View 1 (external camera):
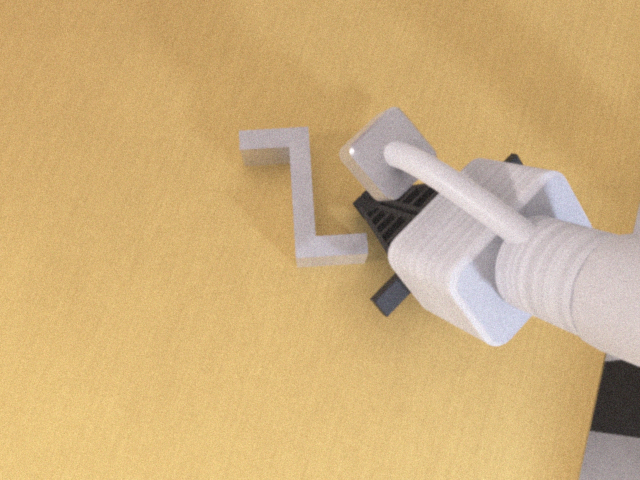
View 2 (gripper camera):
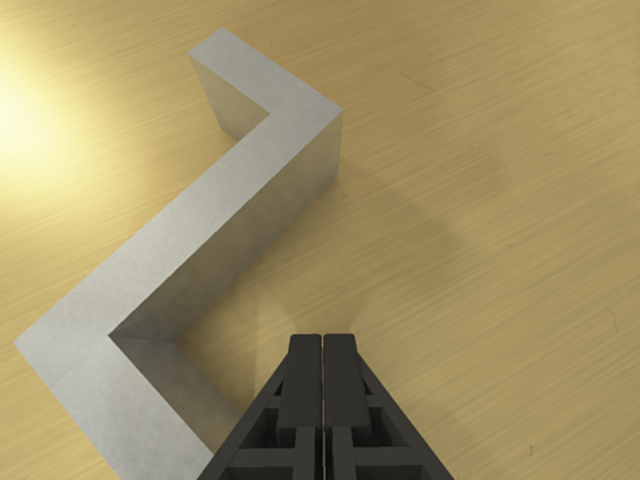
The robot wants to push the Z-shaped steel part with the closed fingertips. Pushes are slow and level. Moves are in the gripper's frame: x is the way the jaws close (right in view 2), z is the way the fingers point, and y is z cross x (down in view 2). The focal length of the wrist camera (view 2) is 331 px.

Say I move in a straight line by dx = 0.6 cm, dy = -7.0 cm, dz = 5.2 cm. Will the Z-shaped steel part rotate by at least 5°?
Yes

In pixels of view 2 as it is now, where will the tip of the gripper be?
(335, 97)

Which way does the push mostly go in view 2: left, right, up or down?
up

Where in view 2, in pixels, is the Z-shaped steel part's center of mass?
(219, 235)

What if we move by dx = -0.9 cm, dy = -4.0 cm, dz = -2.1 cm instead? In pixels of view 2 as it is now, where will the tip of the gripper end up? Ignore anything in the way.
(269, 233)

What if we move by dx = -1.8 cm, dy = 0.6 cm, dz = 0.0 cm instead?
(255, 378)

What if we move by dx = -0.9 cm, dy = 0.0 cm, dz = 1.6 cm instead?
(295, 327)

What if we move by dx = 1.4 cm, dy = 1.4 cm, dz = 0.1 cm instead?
(373, 397)
